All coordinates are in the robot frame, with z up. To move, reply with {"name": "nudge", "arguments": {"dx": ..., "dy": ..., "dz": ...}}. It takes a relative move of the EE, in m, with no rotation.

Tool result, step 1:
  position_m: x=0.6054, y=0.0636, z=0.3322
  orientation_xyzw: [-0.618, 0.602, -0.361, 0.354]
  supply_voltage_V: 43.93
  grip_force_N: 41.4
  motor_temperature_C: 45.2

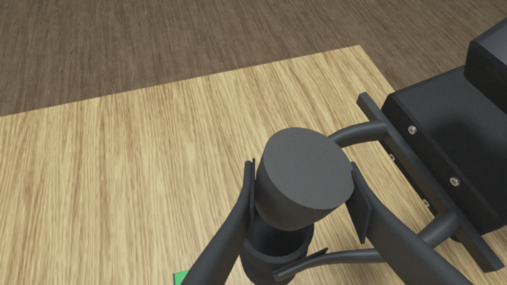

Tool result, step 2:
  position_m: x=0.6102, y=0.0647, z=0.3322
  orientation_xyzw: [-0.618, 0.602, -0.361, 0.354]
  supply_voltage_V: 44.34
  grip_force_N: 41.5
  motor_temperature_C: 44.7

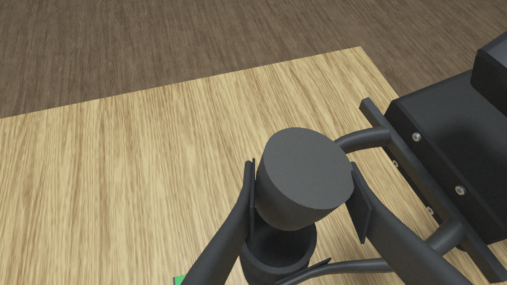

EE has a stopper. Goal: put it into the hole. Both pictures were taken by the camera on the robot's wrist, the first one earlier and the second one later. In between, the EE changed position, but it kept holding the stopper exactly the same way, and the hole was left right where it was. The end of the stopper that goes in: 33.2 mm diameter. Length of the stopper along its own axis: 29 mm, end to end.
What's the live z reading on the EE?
0.3322 m
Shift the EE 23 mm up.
{"name": "nudge", "arguments": {"dx": 0.0000, "dy": 0.0000, "dz": 0.0230}}
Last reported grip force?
41.5 N
